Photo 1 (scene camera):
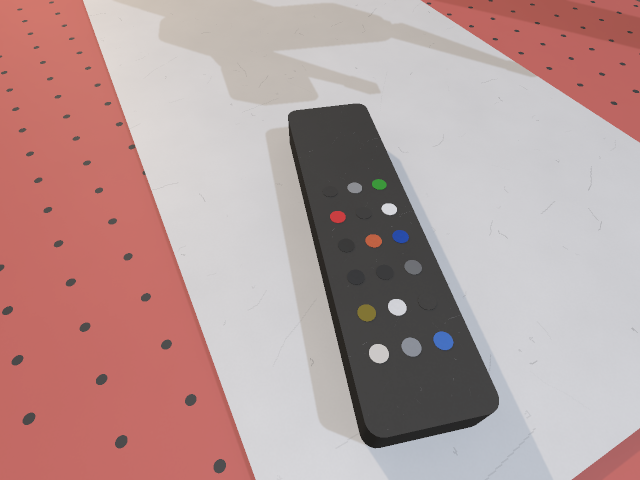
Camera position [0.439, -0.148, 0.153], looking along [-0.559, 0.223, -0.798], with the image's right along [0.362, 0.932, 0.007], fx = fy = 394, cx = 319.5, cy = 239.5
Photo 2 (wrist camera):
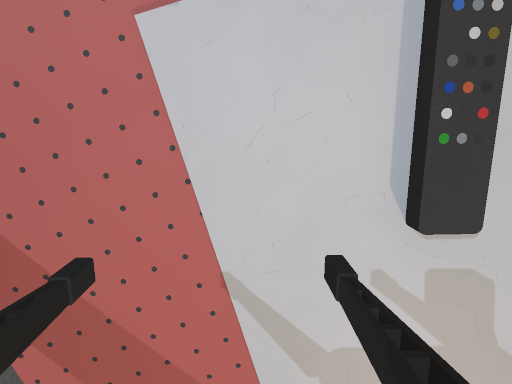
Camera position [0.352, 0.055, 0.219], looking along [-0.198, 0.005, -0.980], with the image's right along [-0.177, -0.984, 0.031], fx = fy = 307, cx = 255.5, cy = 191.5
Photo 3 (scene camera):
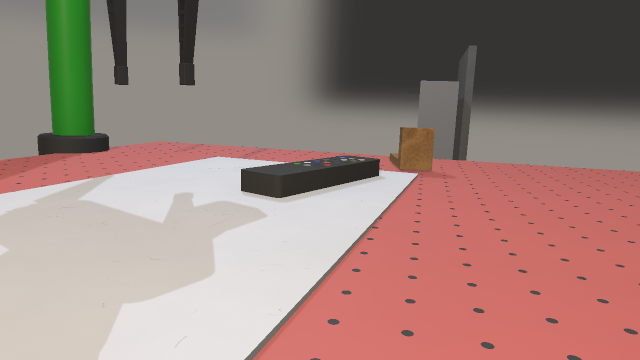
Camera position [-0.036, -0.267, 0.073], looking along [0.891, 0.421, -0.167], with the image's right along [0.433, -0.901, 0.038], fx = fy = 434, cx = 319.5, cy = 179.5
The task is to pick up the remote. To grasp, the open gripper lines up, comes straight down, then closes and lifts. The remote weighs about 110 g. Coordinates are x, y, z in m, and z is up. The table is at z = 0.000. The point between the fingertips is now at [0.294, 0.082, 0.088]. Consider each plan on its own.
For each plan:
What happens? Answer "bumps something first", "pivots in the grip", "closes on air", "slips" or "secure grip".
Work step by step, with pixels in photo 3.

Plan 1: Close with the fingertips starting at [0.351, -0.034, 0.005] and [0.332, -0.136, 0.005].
Open fingertips: [278, 170] and [363, 184]
Their height above the table: 0.005 m
Way in: clear.
The fingers overlap it by 0.014 m from their tips.
Width at the pads: 0.045 m
Once gripped, the pads press on it head-on.
Weight: about 110 g
Center of mass: [319, 172], 0.001 m horizontally from the middle of where it's gripped
The pads can hold that.
Answer: secure grip

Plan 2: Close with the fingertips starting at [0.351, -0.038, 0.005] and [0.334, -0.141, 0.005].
Open fingertips: [281, 170] and [368, 183]
Their height above the table: 0.005 m
Way in: clear.
The fingers overlap it by 0.013 m from their tips.
Width at the pads: 0.045 m
Once gripped, the pads press on it head-on.
Weight: about 110 g
Center of mass: [319, 172], 0.001 m horizontally from the middle of where it's gripped
The pads can hold that.
Answer: secure grip

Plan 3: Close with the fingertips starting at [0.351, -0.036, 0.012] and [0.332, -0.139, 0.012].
Open fingertips: [279, 163] and [366, 176]
Their height above the table: 0.012 m
Way in: clear.
The fingers overlap it by 0.006 m from their tips.
Width at the pads: 0.045 m
Once gripped, the pads press on it head-on.
Weight: about 110 g
Center of mass: [319, 172], 0.001 m horizontally from the middle of where it's gripped
The pads can hold that.
Answer: secure grip
